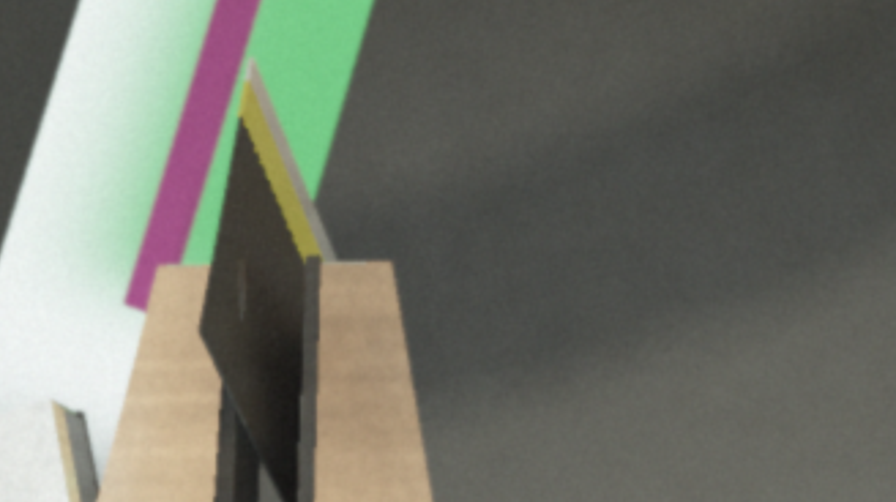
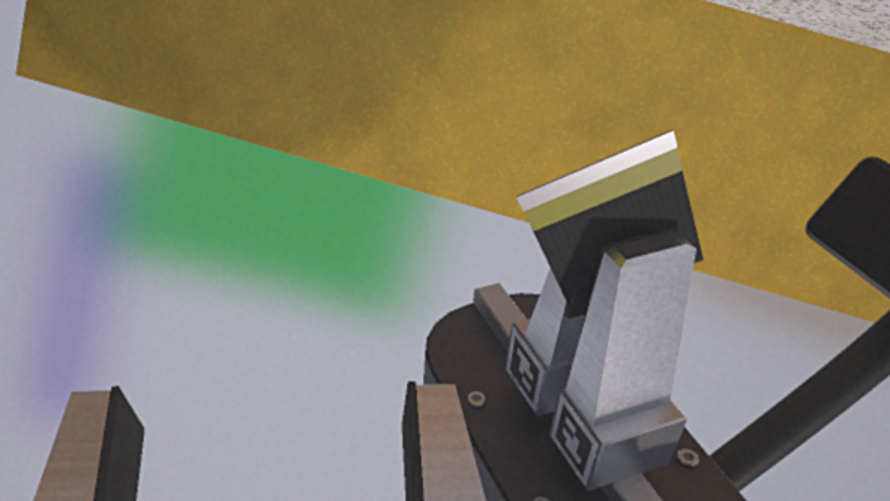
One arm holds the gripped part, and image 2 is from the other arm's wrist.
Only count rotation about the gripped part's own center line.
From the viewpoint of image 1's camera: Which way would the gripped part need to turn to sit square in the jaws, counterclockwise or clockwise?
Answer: clockwise
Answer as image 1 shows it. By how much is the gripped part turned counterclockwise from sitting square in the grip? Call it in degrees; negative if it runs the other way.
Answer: 15
